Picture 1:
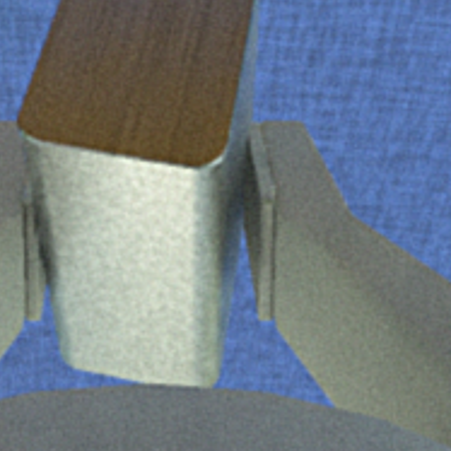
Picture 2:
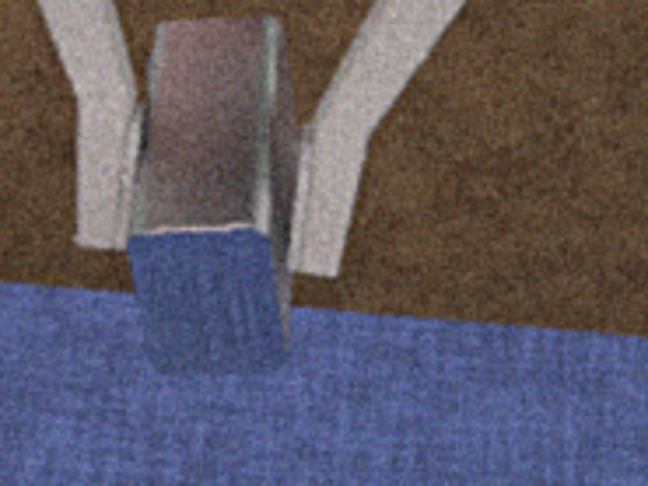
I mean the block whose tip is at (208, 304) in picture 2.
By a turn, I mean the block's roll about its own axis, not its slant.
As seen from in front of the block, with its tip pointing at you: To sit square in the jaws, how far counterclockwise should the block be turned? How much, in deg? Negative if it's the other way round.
-12
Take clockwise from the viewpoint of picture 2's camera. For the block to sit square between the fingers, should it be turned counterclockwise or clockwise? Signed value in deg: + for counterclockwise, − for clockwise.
-12
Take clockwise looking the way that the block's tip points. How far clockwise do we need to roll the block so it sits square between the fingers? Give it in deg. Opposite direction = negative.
-12
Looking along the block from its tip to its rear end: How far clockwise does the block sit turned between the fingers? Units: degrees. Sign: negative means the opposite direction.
-12
